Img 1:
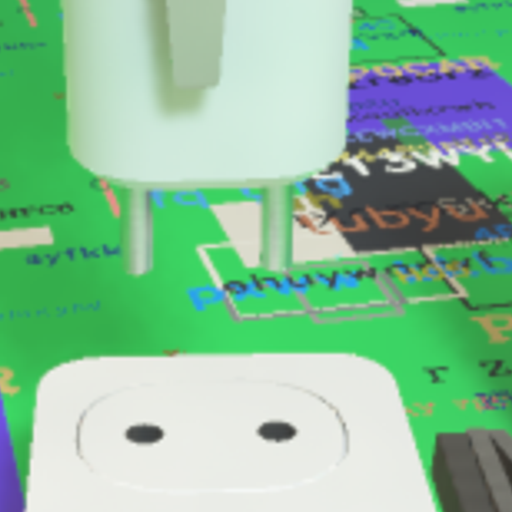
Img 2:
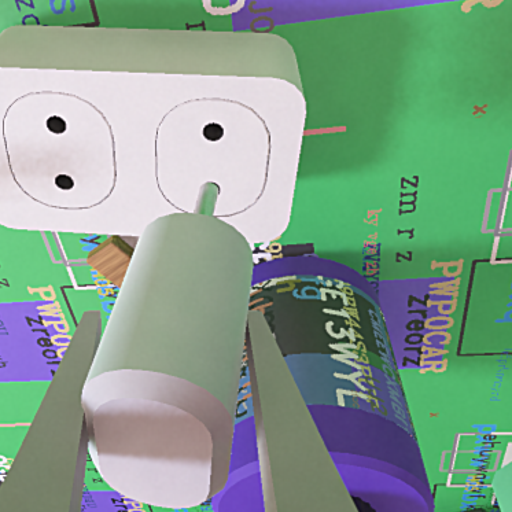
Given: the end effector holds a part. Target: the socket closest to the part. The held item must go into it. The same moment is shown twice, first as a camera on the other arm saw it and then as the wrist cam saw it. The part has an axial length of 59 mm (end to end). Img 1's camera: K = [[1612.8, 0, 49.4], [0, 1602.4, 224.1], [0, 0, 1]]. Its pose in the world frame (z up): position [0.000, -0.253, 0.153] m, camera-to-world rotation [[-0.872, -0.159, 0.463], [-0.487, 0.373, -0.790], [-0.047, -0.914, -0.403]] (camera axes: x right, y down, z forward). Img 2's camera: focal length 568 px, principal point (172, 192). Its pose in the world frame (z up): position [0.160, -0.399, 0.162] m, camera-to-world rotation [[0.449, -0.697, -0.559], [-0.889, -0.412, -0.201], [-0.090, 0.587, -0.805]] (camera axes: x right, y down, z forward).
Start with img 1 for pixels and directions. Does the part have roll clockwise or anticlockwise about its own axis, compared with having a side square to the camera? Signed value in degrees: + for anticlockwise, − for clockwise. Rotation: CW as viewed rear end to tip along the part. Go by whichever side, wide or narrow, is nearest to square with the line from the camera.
3

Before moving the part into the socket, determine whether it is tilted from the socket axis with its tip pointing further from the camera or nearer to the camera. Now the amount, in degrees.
Further, 6°

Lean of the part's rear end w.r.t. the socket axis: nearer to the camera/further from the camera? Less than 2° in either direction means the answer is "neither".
Nearer

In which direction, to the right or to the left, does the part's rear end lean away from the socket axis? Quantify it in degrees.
0°

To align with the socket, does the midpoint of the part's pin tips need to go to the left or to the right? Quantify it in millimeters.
0 mm
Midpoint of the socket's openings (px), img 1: (210, 432)
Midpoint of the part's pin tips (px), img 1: (206, 267)
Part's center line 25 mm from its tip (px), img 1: (206, 103)
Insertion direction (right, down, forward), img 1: [0.05, 0.91, 0.40]
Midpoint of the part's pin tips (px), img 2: (207, 221)
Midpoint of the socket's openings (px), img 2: (211, 162)
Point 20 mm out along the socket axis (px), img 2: (208, 206)
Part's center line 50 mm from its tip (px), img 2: (164, 406)
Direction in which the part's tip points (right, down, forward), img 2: [0.19, -0.58, 0.79]
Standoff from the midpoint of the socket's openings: 27 mm
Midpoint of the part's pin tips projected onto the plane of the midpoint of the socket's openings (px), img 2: (211, 160)
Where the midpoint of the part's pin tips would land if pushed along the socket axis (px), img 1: (207, 432)
